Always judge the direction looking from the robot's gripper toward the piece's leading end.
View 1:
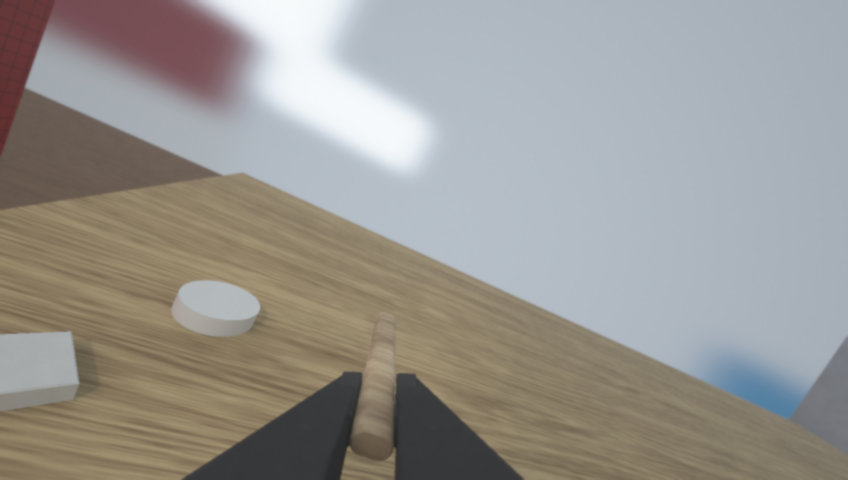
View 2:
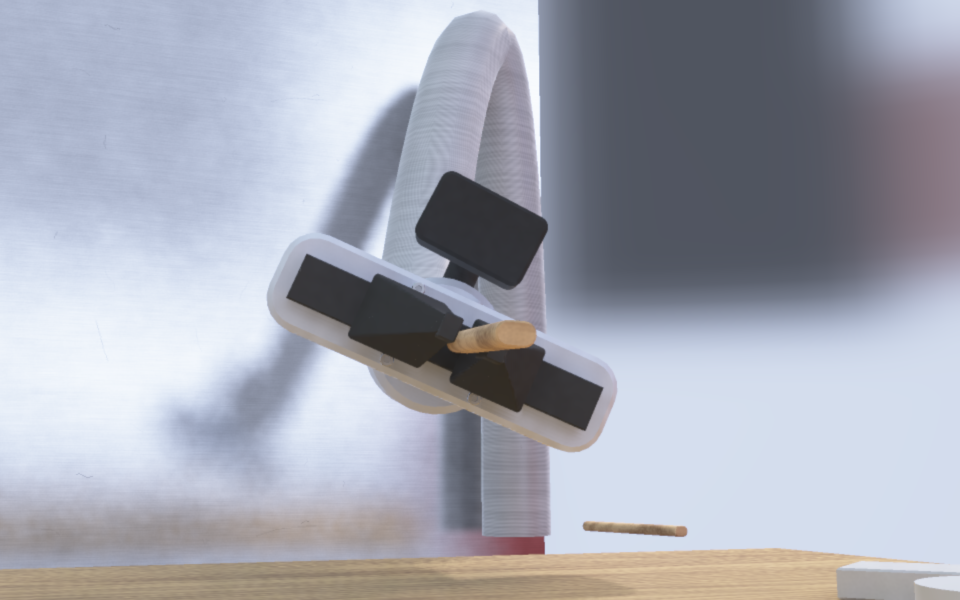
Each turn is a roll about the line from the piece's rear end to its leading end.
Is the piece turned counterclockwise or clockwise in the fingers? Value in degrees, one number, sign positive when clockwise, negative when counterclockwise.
19
